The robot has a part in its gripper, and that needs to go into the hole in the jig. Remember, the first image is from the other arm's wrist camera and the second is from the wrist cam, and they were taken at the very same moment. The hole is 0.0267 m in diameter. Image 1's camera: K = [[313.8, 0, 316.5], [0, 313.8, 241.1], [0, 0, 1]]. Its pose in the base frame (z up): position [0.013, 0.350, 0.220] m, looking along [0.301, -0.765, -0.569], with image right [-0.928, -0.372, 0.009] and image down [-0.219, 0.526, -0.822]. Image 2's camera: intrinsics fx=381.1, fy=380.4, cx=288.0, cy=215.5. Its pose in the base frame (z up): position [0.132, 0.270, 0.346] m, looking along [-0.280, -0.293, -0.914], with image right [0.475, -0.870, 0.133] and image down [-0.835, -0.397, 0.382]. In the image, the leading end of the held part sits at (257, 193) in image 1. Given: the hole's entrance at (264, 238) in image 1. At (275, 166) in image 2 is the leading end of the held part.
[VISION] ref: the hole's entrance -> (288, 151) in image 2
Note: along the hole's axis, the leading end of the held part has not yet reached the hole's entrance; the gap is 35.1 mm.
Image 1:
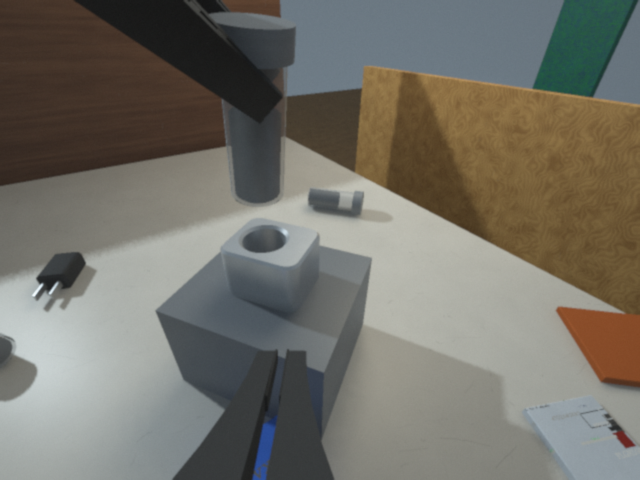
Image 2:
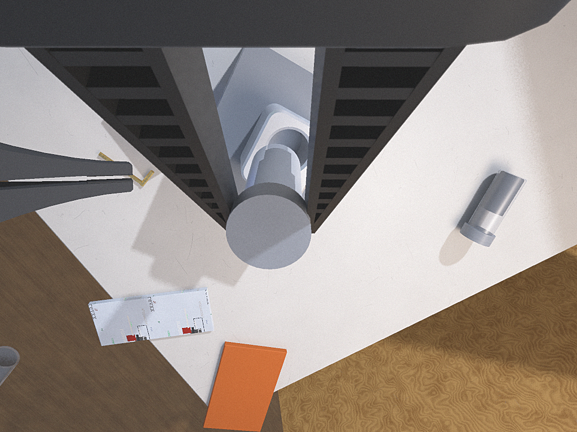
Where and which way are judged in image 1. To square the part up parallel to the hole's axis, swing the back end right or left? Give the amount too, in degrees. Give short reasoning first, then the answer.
Tip at (257, 193)
50 mm back along its center line: (254, 88)
If it were straight, that would be at (246, 83)
The difference has a component of 7.6 px right
At about 2.49 px/mm, that's 7.6 / 2.49 = 3.1 mm
Its back end leans asin(3.1 / 50) = 4° that way, so its tip points left
Answer: left, 4°

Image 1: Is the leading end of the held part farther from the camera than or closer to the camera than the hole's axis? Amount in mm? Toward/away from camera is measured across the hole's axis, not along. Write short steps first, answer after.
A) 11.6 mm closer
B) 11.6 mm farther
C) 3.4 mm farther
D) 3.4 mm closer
Image 1: tip at (257, 193), hole at (264, 238)
Image 2: tip at (275, 166), hole at (288, 151)
Let g be the gap along the axis, d the offset away from image 1's camera, and s the offset to the right in image 1
s ≈ -0.8 mm
In image 1 it looks 22.8 mm out along the axis: 0.83 g + 0.55 d = 22.8
In image 2 it looks -10.1 mm across the axis (right is positive): 0.9 d - 0.43 s = -10.1
Solving: g = 35.2 mm, d = -11.6 mm
Answer: A

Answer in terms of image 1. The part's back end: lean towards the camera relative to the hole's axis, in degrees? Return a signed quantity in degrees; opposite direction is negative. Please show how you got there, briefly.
If it were straight, the part would be seen about 64° from end-on
It's seen about 56° from end-on
Its back end leans 64 - 56 = 8° closer to the camera, so its tip points farther from the camera
Answer: 8

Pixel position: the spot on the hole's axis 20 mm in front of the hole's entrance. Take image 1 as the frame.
(261, 208)

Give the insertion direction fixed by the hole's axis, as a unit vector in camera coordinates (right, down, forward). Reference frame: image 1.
[-0.01, 0.82, 0.57]

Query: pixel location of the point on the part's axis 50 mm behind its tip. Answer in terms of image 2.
(271, 207)

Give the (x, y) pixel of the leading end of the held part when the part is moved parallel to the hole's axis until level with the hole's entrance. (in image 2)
(270, 151)

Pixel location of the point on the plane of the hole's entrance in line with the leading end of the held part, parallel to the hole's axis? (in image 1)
(263, 249)
